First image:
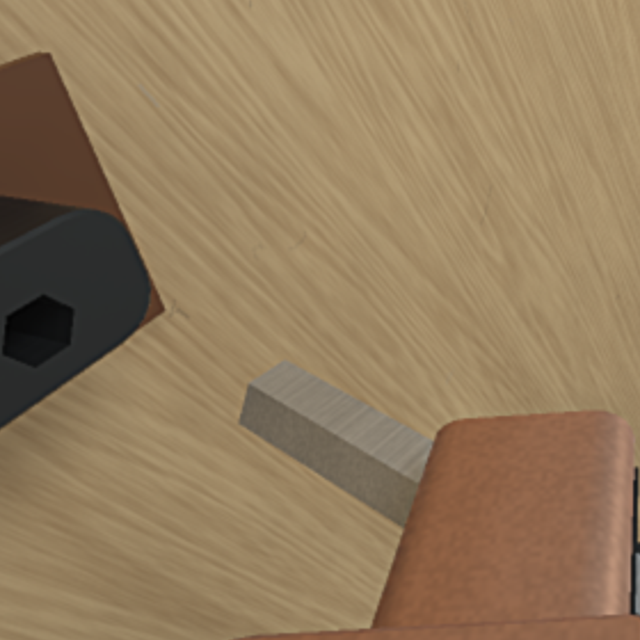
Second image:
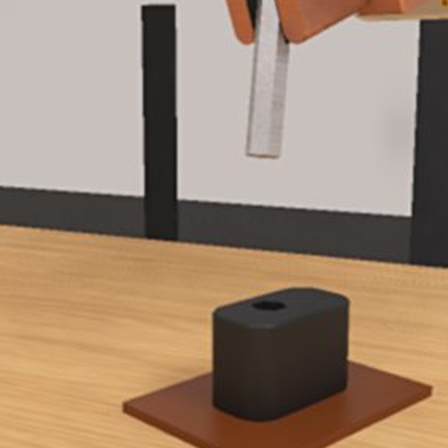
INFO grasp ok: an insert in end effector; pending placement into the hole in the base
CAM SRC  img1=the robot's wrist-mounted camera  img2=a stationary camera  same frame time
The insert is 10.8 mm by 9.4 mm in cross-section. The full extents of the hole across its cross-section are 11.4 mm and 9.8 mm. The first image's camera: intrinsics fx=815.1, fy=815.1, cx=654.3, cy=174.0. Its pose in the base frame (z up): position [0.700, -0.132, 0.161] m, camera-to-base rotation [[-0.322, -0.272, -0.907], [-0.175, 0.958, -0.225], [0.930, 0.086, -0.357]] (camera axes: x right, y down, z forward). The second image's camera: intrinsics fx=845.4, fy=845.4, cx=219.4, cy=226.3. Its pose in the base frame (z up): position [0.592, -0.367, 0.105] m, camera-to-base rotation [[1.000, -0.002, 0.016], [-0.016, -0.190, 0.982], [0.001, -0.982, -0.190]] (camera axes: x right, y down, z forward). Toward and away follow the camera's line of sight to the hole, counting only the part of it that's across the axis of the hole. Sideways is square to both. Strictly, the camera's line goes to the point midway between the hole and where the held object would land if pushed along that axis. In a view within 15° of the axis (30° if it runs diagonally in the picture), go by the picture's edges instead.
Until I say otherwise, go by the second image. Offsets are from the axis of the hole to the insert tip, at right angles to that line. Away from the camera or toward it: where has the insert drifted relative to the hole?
Away from it
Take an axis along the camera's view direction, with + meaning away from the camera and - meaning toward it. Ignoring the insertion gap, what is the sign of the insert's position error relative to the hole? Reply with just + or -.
+
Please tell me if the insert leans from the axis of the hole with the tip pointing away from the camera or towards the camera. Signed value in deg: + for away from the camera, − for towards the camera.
-11
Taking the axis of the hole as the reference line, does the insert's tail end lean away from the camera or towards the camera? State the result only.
away
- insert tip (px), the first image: (273, 397)
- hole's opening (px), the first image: (39, 330)
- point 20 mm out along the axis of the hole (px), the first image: (131, 352)
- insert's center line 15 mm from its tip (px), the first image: (348, 441)
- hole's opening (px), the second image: (268, 305)
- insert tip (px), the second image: (262, 156)
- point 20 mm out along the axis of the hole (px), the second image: (269, 241)
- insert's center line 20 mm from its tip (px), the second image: (268, 89)
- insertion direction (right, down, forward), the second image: [0.00, 0.98, 0.19]
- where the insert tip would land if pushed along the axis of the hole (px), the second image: (261, 304)
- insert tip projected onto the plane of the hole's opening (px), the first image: (50, 343)
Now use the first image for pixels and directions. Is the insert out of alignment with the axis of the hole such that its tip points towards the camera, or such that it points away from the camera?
away
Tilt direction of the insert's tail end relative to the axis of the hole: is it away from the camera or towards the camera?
towards
